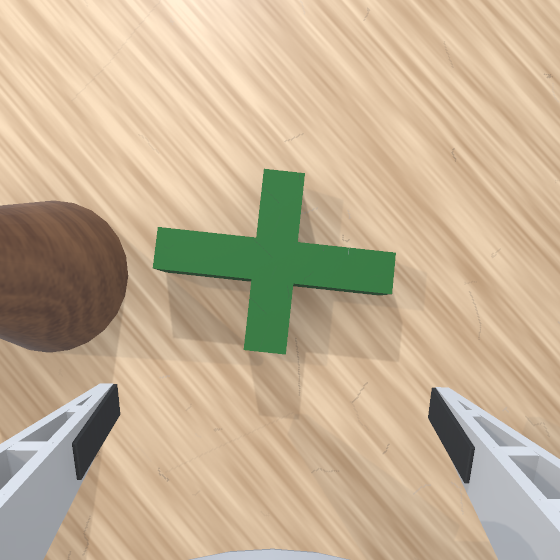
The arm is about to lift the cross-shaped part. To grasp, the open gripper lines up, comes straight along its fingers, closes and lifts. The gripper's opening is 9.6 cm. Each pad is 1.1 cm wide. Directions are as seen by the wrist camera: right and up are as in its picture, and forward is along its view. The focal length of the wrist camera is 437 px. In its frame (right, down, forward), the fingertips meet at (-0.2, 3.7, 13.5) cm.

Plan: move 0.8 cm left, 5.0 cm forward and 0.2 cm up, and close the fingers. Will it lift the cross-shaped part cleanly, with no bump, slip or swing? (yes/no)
no

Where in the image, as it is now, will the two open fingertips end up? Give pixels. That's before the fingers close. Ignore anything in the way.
(142, 361) and (369, 364)

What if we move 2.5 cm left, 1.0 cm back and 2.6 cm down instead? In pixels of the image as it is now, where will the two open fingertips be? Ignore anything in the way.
(18, 497) and (353, 501)

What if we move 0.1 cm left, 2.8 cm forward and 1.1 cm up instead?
(144, 348) and (400, 351)

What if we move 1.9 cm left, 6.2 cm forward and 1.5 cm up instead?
(127, 327) and (340, 330)

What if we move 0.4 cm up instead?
(119, 386) and (429, 390)
